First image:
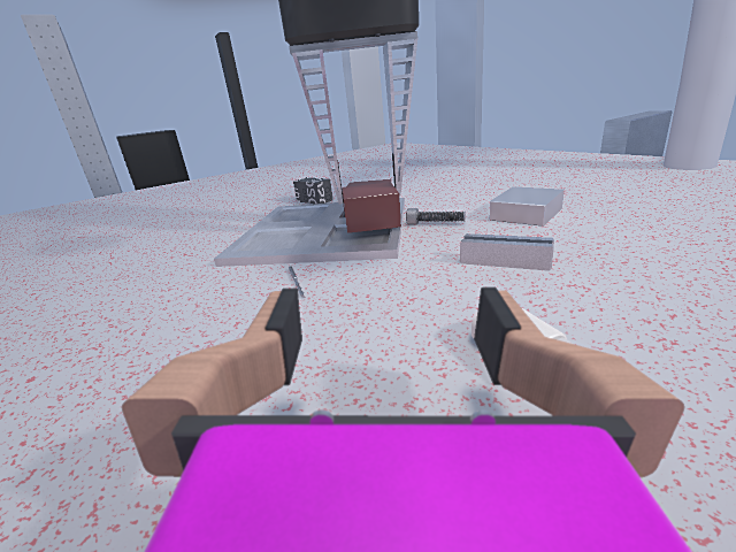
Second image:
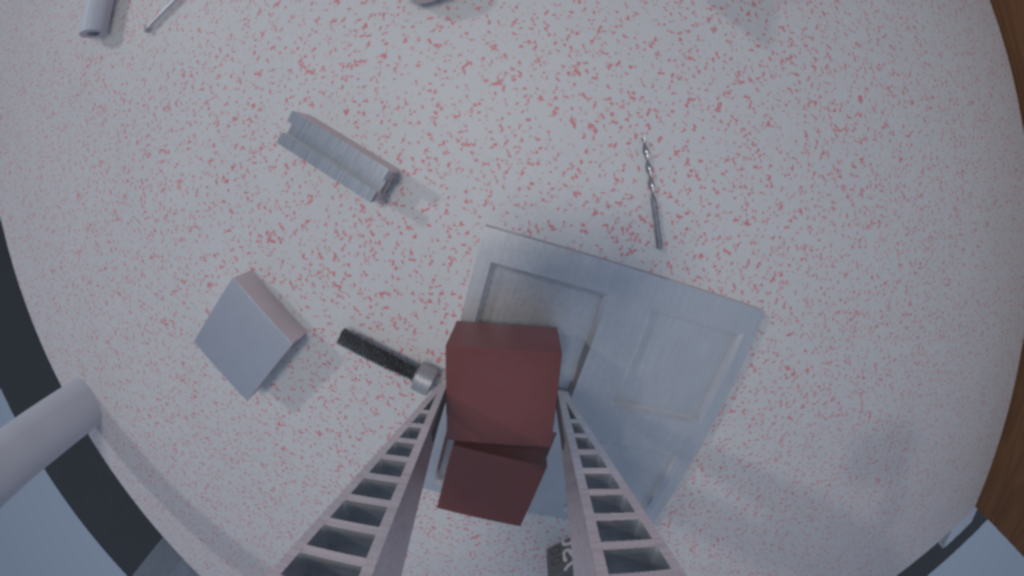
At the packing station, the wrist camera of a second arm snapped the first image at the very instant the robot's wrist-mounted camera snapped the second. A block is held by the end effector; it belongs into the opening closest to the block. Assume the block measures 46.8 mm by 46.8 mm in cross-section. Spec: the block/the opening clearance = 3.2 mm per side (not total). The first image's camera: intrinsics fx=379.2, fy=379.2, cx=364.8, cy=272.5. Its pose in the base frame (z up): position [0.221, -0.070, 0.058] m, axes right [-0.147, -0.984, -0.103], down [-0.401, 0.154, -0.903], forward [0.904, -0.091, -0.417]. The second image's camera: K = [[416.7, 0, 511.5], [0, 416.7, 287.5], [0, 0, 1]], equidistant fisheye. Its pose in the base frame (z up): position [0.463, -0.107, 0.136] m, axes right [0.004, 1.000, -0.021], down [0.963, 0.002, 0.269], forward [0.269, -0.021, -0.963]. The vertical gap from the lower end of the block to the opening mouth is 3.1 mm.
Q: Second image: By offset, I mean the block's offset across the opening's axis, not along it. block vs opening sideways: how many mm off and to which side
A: 13.8 mm, left

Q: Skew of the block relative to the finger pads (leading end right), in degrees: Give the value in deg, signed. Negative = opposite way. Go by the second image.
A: 1

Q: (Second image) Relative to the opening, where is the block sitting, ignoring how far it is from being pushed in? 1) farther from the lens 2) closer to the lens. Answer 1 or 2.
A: 1

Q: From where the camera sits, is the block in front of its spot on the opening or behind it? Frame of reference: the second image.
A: behind

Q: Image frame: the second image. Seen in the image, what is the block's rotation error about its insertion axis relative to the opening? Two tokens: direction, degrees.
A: anticlockwise 12

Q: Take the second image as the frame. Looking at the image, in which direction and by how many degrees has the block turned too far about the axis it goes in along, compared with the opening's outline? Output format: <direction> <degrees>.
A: counterclockwise 12

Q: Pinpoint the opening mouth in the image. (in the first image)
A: (359, 233)

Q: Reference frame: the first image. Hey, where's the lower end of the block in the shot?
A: (371, 222)

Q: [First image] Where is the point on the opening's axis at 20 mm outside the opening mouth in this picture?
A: (356, 211)

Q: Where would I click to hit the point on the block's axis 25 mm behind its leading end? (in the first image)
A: (369, 195)

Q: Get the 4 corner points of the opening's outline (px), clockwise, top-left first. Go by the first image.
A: (336, 225), (391, 222), (387, 242), (323, 245)

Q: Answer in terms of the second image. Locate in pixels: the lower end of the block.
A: (504, 368)

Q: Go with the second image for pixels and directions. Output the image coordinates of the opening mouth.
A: (533, 334)

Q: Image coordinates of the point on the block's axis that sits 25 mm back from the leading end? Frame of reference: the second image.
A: (501, 394)

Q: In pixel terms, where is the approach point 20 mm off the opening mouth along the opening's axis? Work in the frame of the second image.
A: (534, 351)

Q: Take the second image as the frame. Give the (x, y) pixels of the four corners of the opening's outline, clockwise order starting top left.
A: (494, 267), (604, 297), (568, 393), (466, 368)

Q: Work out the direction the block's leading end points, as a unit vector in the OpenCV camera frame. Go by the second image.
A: [0.03, -0.26, 0.96]

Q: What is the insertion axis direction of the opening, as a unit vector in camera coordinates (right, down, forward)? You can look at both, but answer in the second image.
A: [0.02, -0.27, 0.96]

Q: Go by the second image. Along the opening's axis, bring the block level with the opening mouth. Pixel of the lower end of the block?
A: (504, 366)

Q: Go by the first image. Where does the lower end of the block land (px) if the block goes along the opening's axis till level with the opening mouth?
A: (371, 225)

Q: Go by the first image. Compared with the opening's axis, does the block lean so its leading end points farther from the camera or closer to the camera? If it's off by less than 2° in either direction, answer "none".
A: none
